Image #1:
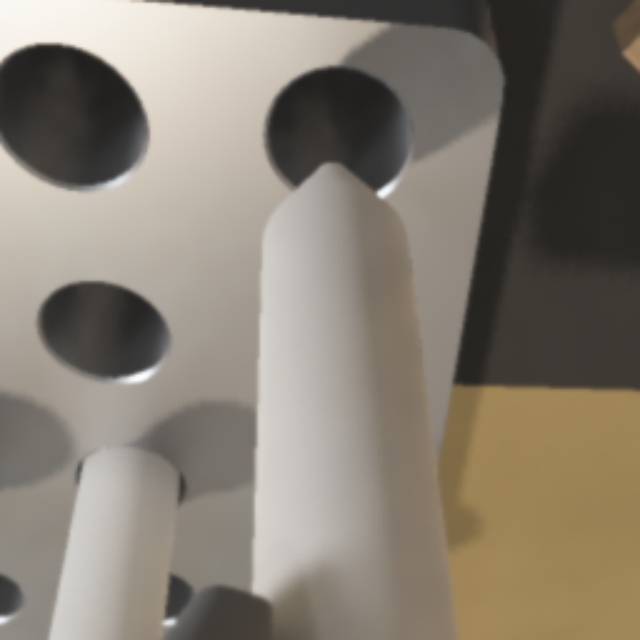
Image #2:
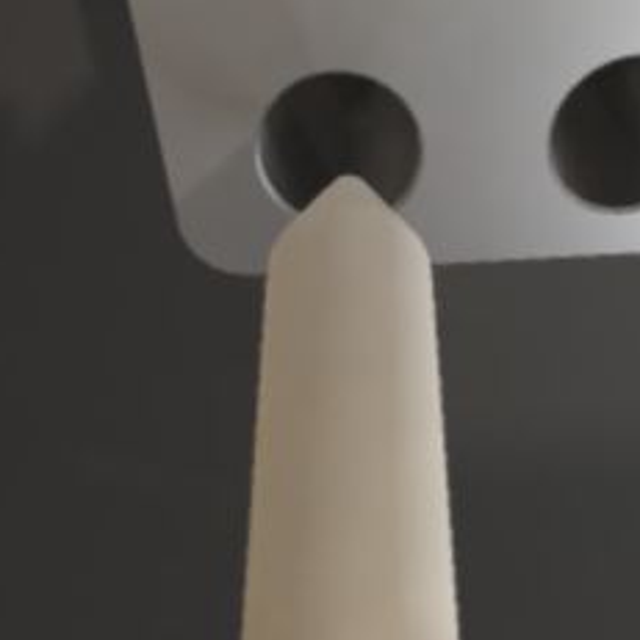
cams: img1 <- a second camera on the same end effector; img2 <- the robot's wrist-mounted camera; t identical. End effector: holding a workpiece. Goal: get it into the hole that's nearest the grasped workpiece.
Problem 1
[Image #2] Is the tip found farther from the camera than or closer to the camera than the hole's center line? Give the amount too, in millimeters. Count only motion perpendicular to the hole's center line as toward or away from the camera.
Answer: closer, 0.2 mm
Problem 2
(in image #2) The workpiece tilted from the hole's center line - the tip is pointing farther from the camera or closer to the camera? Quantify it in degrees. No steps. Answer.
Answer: closer, 1°
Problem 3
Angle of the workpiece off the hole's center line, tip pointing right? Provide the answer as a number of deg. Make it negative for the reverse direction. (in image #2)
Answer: 1
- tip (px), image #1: (332, 178)
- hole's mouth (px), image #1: (339, 140)
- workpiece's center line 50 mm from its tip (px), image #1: (346, 463)
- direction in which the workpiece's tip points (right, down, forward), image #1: [-0.08, -0.77, 0.63]
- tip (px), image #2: (349, 193)
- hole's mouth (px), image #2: (339, 154)
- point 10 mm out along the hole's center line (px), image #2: (341, 202)
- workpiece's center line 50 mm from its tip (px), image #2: (350, 522)
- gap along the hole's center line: 8.6 mm
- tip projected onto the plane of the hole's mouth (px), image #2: (347, 152)
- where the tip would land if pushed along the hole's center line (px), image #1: (332, 141)
